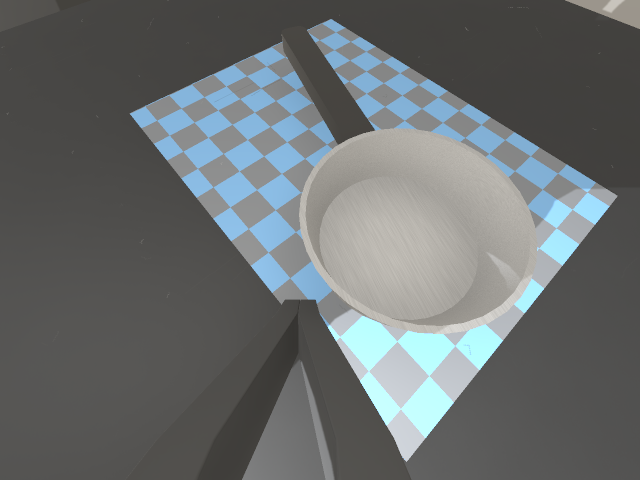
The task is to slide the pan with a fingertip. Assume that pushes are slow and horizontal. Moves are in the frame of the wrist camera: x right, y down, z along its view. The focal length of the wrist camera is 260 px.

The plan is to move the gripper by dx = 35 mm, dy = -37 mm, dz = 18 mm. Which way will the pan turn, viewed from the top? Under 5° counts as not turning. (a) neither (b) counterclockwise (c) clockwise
a

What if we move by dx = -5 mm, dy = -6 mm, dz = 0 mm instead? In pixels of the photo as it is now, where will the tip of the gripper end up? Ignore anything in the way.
(290, 307)

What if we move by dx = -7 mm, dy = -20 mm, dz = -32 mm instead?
(278, 294)
